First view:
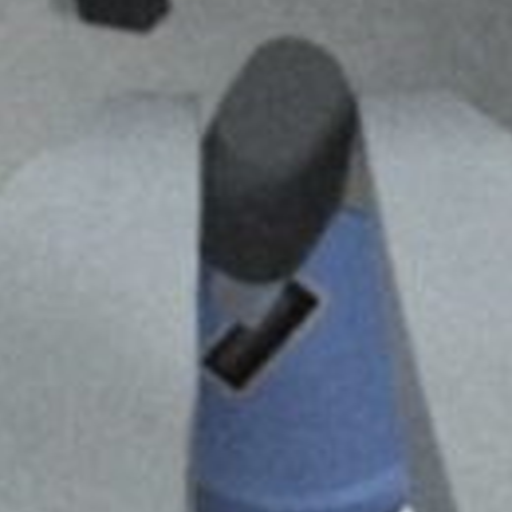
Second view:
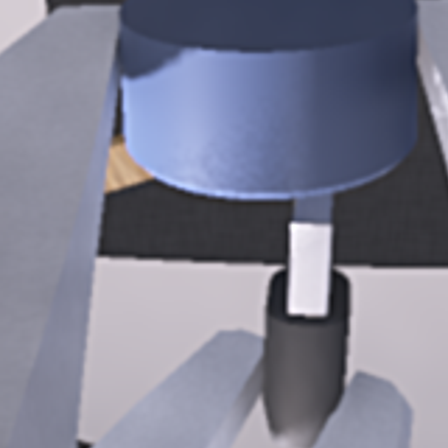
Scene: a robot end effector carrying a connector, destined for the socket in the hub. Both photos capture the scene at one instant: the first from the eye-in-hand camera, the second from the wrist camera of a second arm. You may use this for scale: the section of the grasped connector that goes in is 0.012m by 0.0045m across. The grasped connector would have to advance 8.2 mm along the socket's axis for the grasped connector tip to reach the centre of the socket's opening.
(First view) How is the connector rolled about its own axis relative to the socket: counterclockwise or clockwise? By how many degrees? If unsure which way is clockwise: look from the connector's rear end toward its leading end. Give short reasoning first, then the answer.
Across its leading end, its midline runs from (245, 256) to (287, 279)
Matched to the socket, that would run from (247, 253) to (285, 282)
So it's rolled about 10° counterclockwise
=> Counterclockwise, 10°
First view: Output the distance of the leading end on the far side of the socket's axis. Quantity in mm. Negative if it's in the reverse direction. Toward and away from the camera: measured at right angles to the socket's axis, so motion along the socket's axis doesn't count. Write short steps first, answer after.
The first view: leading end at (266, 268), socket at (261, 331)
The second view: leading end at (314, 200), socket at (304, 144)
Let g be the gap along the axis, d the offset away from the first view's camera, and s the offset to the right in the first view
s ≈ 0.7 mm
In the first view it looks 5.8 mm out along the axis: 0.41 g + 0.91 d = 5.8
In the second view it looks 6.5 mm out along the axis: 0.93 g - 0.31 d - 0.21 s = 6.5
Solving: g = 8.1 mm, d = 2.7 mm
=> 2.7
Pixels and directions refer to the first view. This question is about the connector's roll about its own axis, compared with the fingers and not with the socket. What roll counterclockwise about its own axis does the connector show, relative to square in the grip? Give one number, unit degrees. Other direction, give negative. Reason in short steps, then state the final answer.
Across its leading end, its midline runs from (245, 256) to (287, 279)
Square in the fingers, that would run from (241, 268) to (291, 267)
So it's rolled about 31° clockwise
=> -31
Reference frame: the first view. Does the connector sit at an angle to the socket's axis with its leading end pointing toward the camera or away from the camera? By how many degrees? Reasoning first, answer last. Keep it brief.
Leading end at (266, 268)
30 mm back along its center line: (279, 108)
If it were straight, that would be at (261, 98)
The difference has a component of 11.0 px toward the camera
At about 11.06 px/mm, that's 11.0 / 11.06 = 1.0 mm
Its rear end leans asin(1.0 / 30) = 2° that way, so its leading end points away from the camera
=> Away, 2°
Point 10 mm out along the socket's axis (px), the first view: (259, 286)
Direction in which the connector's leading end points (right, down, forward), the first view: [-0.02, 0.59, 0.80]
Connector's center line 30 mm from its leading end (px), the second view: (302, 414)
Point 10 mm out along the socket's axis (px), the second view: (305, 224)
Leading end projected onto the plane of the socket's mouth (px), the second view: (313, 135)
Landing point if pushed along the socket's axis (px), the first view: (267, 305)
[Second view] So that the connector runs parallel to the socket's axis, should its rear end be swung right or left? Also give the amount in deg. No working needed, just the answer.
Right, 3°
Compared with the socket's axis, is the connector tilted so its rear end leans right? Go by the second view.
No
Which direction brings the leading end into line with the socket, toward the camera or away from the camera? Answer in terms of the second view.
Toward
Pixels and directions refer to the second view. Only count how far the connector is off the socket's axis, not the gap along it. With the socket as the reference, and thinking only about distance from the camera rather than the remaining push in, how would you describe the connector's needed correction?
Closer to the camera
